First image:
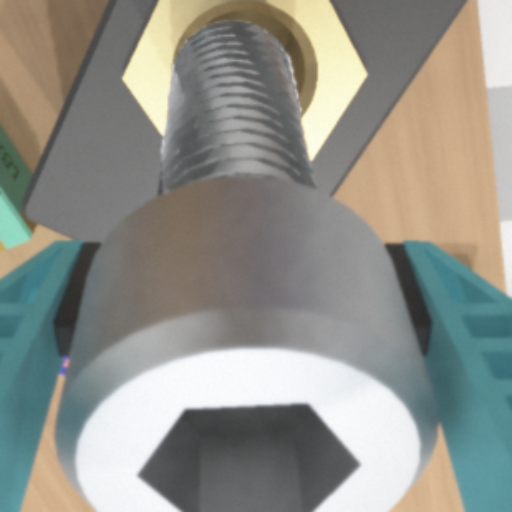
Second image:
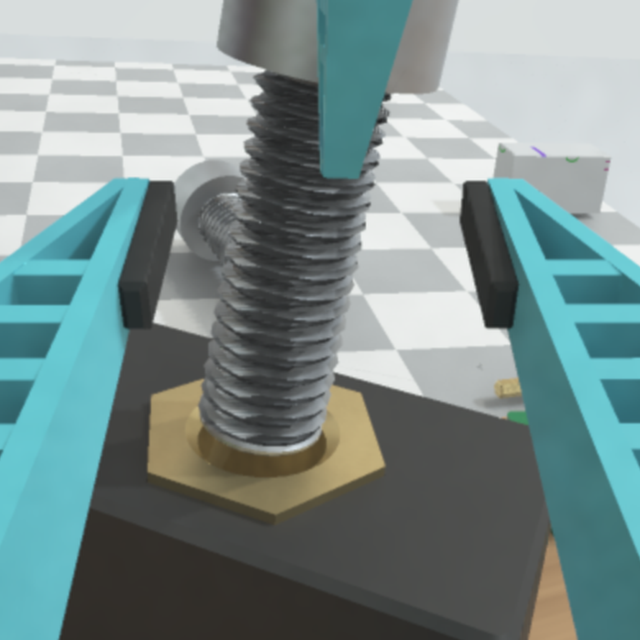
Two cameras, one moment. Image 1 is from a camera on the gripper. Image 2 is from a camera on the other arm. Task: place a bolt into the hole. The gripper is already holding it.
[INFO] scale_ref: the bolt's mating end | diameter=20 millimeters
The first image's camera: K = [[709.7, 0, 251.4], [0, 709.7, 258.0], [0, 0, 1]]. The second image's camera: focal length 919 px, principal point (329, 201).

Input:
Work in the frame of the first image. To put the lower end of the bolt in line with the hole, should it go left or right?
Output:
right
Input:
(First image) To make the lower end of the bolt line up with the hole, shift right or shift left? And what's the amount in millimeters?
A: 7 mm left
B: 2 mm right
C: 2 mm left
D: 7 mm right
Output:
B
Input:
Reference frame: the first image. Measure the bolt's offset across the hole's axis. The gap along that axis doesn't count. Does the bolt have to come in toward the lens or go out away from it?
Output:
out
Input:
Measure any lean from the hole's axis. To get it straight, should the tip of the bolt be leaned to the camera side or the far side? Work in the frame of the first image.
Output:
Lean it 6° to the far side.
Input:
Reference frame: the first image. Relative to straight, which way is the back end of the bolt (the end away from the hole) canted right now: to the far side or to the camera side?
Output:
Far side
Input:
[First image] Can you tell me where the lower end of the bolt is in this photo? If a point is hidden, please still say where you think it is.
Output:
(232, 76)
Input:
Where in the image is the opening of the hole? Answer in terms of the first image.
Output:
(244, 76)
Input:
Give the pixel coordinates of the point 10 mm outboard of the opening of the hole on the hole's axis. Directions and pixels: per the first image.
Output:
(244, 96)
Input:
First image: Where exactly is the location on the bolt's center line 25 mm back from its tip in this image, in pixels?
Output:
(235, 152)
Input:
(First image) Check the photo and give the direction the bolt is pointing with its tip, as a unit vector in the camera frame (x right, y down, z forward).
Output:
[-0.04, -0.61, 0.79]
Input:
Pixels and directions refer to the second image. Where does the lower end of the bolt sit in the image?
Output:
(260, 422)
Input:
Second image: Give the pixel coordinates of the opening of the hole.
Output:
(263, 429)
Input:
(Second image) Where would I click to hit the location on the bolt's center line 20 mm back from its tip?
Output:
(282, 305)
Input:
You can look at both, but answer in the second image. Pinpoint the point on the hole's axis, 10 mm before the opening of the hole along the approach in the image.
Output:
(267, 374)
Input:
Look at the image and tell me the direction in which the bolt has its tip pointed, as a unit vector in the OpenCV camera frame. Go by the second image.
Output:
[-0.19, 0.94, 0.29]
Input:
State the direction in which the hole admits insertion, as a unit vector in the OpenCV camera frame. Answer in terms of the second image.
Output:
[-0.08, 0.94, 0.34]
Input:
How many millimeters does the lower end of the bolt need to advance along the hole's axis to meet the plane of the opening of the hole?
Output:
3 mm
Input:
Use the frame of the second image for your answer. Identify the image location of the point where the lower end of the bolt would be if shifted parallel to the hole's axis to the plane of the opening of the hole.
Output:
(259, 436)
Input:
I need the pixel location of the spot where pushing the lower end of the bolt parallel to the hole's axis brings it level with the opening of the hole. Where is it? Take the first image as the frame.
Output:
(232, 71)
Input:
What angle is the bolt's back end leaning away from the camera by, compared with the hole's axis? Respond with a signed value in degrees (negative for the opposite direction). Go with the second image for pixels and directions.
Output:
+2
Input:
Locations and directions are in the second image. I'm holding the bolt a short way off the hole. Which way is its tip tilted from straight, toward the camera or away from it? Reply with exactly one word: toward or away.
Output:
toward
